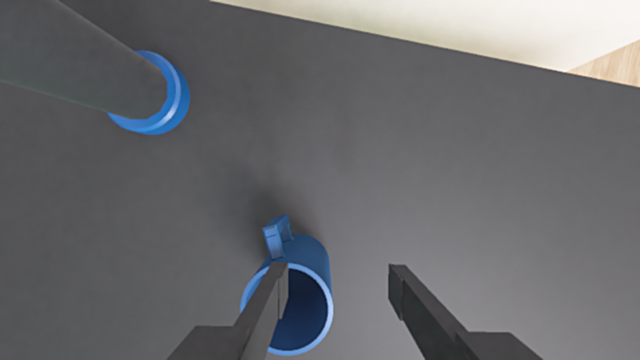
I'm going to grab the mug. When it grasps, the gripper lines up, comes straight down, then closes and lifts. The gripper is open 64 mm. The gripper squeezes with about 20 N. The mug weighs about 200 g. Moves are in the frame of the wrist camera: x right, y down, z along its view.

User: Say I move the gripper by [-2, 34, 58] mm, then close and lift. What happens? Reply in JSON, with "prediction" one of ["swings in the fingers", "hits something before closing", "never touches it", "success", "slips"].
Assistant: {"prediction": "success"}

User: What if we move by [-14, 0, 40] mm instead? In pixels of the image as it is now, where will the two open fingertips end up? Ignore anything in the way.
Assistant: [277, 257] and [355, 258]

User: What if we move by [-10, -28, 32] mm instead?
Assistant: [282, 225] and [363, 226]
